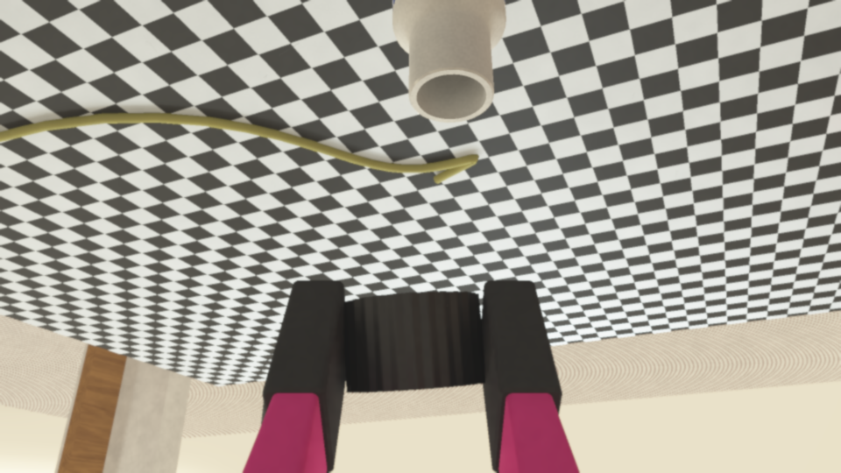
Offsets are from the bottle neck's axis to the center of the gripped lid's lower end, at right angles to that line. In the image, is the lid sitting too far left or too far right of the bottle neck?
Left

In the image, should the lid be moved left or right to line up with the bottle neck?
Right

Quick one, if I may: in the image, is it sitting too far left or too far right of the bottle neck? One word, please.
left

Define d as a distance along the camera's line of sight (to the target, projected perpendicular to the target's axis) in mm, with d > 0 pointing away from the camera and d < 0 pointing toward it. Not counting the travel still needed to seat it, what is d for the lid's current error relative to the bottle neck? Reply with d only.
-9.8

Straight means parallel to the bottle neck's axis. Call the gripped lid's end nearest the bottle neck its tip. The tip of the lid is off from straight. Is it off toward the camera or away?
toward

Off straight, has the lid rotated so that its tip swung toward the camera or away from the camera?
Toward the camera

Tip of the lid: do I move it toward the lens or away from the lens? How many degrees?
Away from the lens, 15°

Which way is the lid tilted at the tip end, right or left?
Left

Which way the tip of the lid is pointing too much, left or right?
It points too much to the left.
